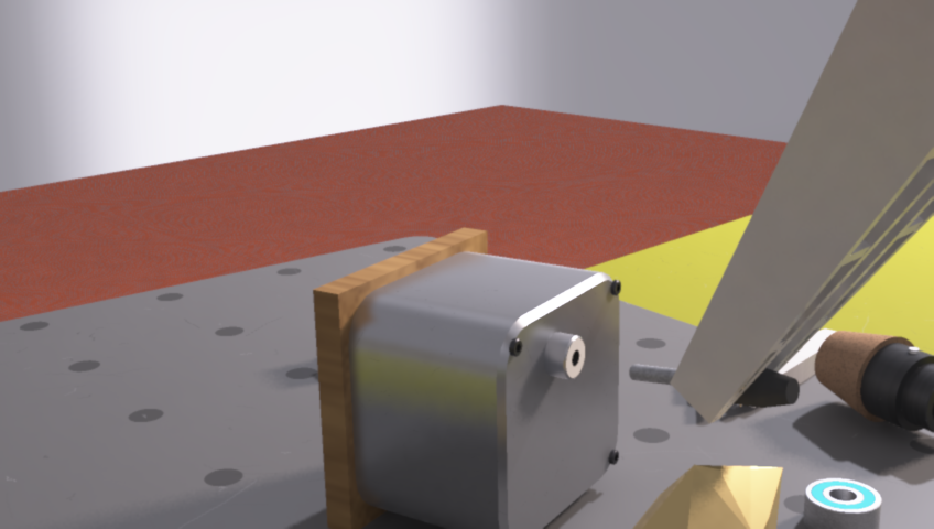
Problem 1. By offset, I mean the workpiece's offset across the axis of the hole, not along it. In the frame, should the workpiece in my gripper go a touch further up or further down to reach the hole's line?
up
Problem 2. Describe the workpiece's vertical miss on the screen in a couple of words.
Too far down
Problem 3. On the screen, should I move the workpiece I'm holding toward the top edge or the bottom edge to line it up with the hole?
top
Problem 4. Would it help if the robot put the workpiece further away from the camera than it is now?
Yes
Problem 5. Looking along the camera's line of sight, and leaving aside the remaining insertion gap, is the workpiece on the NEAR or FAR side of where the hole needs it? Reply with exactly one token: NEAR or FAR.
NEAR
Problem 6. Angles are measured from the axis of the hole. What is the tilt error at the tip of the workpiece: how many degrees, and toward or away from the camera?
14° away from the camera
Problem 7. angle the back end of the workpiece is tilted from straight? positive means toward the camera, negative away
+14°
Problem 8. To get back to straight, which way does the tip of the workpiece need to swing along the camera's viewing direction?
Toward the camera
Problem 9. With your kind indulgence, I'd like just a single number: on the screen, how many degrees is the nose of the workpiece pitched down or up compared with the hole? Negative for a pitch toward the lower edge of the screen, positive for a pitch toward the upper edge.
-4°
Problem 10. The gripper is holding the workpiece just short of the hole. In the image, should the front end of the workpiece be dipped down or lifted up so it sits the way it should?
up
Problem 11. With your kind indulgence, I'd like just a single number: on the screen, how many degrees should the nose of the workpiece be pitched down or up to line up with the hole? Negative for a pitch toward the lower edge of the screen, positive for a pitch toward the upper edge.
+4°
